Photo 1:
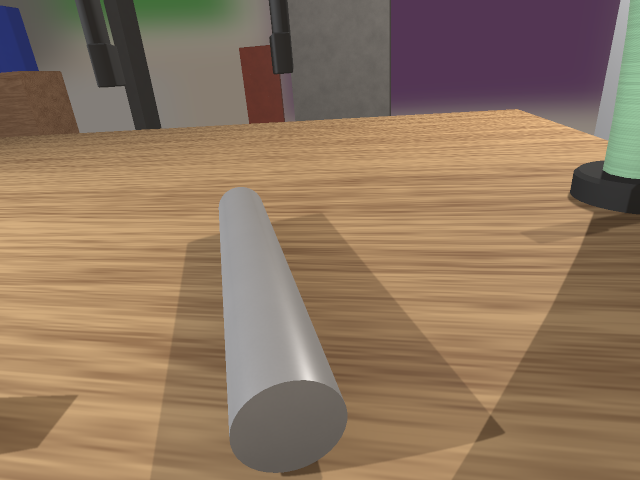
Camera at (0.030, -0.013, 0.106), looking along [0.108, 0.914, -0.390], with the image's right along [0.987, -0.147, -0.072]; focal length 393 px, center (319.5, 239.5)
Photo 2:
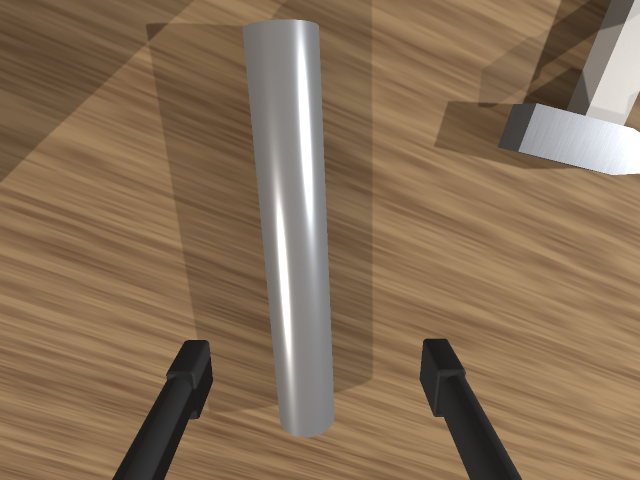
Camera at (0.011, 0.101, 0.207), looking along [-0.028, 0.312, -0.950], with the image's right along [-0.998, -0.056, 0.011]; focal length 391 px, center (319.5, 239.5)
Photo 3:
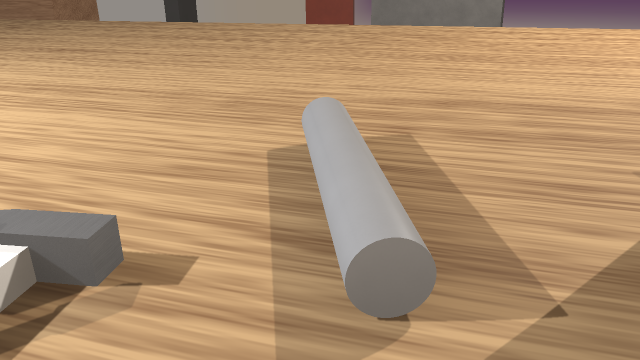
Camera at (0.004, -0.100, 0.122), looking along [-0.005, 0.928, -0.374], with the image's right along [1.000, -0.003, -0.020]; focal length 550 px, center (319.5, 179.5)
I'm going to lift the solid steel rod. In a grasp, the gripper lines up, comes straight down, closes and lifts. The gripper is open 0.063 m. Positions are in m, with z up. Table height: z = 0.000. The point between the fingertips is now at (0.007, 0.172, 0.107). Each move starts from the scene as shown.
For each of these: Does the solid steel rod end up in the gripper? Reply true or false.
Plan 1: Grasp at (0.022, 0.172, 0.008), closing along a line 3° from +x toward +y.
true
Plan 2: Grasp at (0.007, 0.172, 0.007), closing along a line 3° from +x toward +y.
true
